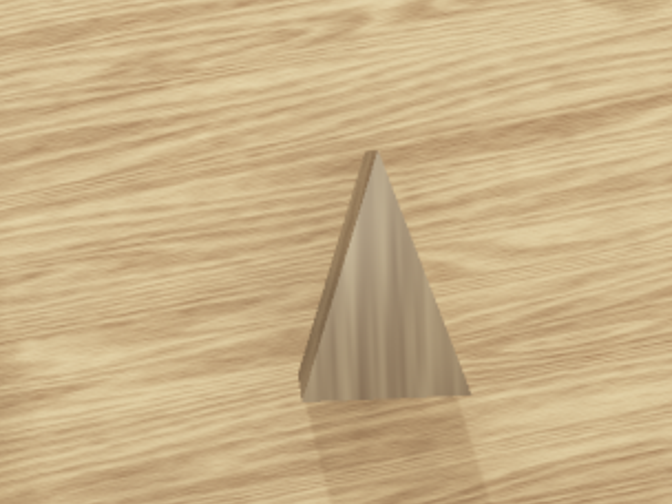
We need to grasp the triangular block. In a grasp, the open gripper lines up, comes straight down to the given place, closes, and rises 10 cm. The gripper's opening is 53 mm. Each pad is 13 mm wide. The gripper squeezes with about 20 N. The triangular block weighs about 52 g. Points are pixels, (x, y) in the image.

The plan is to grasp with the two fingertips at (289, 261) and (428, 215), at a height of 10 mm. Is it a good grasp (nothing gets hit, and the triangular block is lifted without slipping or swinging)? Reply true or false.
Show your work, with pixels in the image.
Way in: clear.
The fingers overlap it by 28 mm from their tips.
Width at the pads: 21 mm
Once gripped, the pads press on it about 20° from head-on.
Weight: about 52 g
Center of mass: (376, 306), 24 mm horizontally from the middle of where it's gripped
The pads can hold that.
Answer: true
